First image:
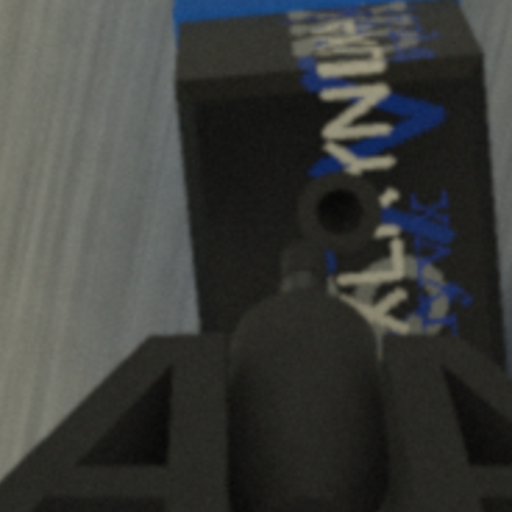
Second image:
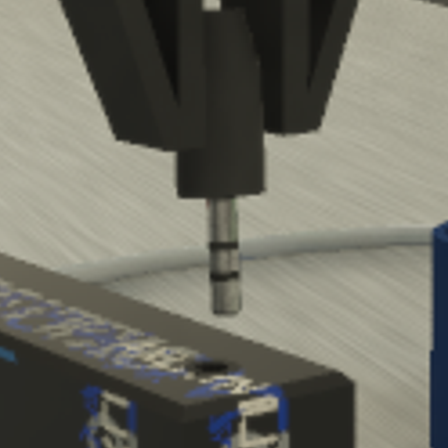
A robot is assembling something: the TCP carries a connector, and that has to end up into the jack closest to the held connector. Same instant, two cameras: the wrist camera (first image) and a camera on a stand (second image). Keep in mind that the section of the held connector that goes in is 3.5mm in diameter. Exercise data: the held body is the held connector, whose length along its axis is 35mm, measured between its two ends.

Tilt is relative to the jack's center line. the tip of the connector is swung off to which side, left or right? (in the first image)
right

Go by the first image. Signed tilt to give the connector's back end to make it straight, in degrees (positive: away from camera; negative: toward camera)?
-7°

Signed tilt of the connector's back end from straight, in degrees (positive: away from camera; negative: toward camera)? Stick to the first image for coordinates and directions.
+7°

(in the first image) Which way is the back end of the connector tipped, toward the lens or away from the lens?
Away from the lens

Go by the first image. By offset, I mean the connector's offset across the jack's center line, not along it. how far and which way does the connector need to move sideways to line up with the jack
3.2 mm right

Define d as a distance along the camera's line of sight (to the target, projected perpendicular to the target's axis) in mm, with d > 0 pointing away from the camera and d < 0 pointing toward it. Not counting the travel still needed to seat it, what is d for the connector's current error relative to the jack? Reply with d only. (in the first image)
1.2

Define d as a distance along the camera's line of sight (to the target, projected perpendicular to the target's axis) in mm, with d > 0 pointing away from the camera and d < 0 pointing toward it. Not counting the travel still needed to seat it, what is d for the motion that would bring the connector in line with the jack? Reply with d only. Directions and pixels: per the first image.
-1.2

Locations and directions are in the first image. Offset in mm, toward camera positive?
-1.2 mm
